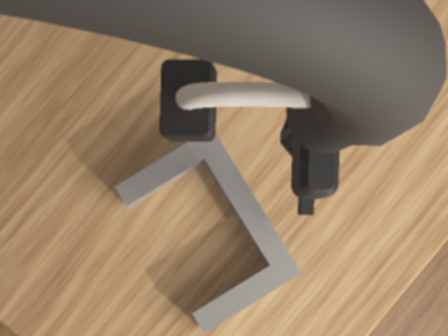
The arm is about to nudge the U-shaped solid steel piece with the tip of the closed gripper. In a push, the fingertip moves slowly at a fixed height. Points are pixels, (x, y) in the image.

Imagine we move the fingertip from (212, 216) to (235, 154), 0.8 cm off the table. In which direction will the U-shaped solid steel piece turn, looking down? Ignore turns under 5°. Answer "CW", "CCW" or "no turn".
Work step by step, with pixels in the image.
In the image, it goes mostly up.
The center of mass is at (221, 222).
The push's line passes left of the center of mass.
Pushing up, left of the center of mass, turns it clockwise.
Answer: CW
